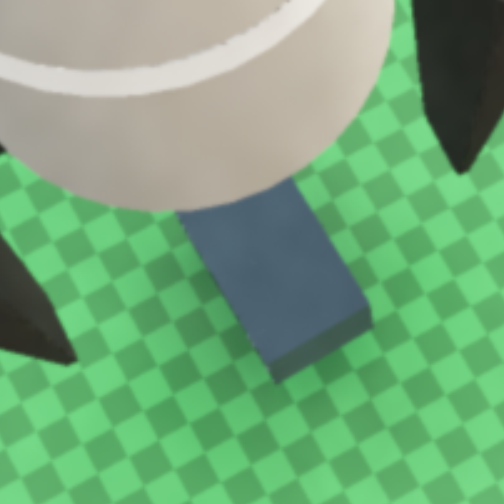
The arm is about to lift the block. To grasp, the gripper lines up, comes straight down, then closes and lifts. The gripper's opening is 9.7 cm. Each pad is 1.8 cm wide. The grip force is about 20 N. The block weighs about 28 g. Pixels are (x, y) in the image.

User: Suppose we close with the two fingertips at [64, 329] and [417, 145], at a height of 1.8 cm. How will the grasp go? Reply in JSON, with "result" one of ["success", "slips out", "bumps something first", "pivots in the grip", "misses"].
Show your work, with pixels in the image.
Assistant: Way in: clear.
The fingers overlap it by 0.5 cm from their tips.
Width at the pads: 2.8 cm
Once gripped, the pads press on it head-on.
Weight: about 28 g
Center of mass: [275, 268], 0.9 cm horizontally from the middle of where it's gripped
The pads can hold that.
Answer: {"result": "success"}
